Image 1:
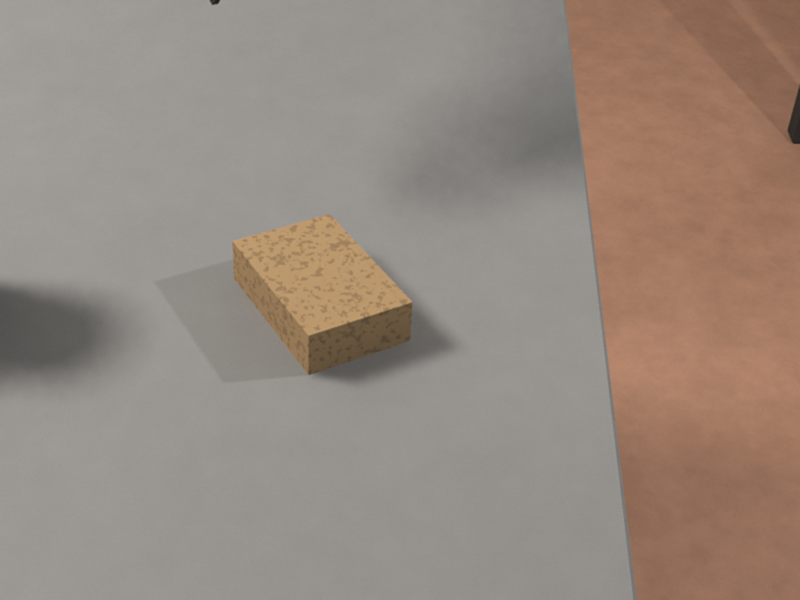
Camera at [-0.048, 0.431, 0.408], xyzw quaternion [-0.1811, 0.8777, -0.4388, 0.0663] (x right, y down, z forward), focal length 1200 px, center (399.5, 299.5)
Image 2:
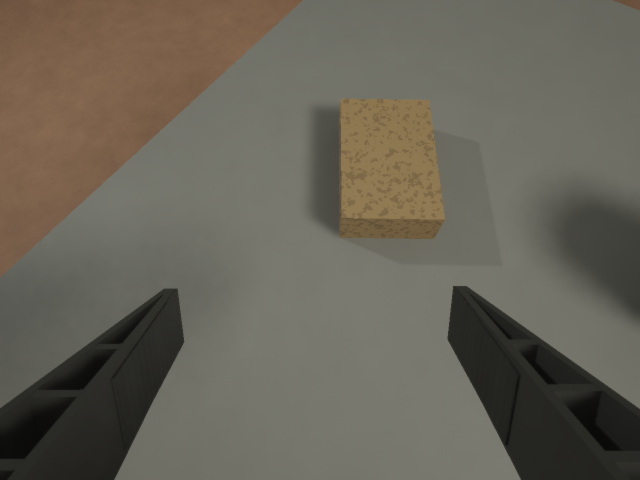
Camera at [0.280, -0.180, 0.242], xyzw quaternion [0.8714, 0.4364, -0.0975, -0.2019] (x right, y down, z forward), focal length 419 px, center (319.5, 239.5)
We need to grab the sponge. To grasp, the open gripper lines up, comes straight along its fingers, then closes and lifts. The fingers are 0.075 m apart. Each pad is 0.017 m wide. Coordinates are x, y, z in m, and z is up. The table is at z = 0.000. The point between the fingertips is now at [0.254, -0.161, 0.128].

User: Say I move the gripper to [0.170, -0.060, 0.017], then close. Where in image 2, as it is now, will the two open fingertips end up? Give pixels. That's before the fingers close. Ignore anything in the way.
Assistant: [307, 170] and [422, 169]

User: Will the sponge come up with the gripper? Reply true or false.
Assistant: false
